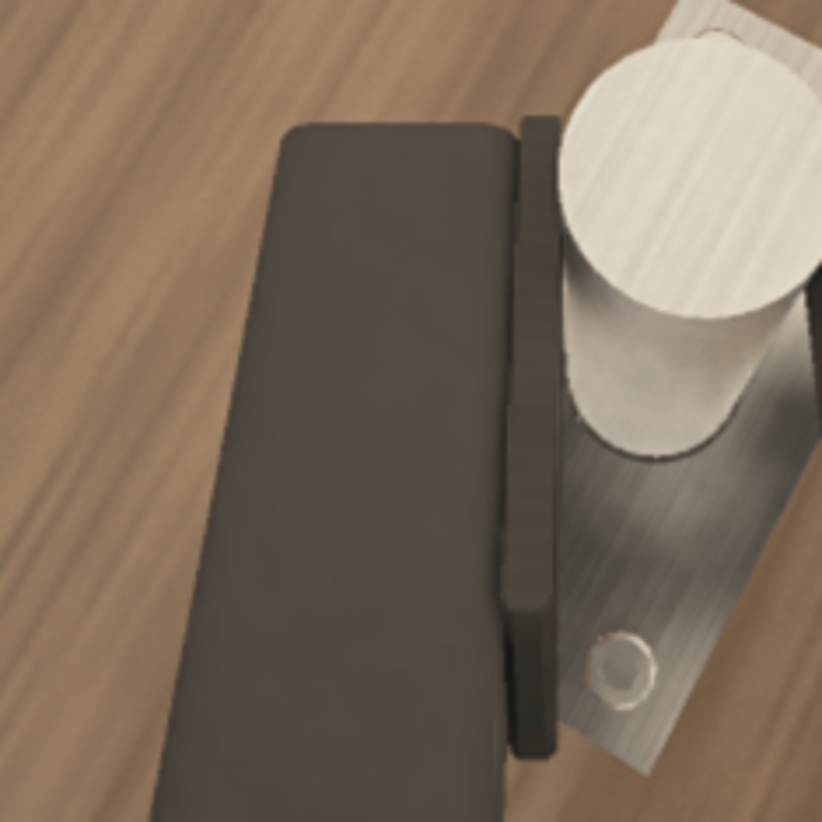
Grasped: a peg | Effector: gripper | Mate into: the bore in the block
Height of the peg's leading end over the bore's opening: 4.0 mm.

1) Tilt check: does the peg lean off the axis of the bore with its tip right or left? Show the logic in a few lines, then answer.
Tip at (654, 366)
50 mm back along its center line: (689, 223)
If it were straight, that would be at (648, 278)
The difference has a component of 42.3 px right
At about 18.82 px/mm, that's 42.3 / 18.82 = 2.2 mm
Its top leans asin(2.2 / 50) = 3° that way, so its tip points left
Final answer: Left

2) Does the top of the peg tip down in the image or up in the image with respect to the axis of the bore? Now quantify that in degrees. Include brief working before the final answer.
Tip at (654, 366)
50 mm back along its center line: (689, 223)
If it were straight, that would be at (648, 278)
The difference has a component of 55.7 px up in the image
At about 18.88 px/mm, that's 55.7 / 18.88 = 3.0 mm
Its top leans asin(3.0 / 50) = 3° that way, so its tip points down in the image
Final answer: Up, 3°
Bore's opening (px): (654, 369)
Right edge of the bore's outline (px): (745, 368)
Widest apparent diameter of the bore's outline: 186 px
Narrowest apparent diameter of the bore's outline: 180 px
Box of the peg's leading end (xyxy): [569, 281, 739, 455]
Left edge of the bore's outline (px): (564, 369)
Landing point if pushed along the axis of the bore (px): (654, 371)
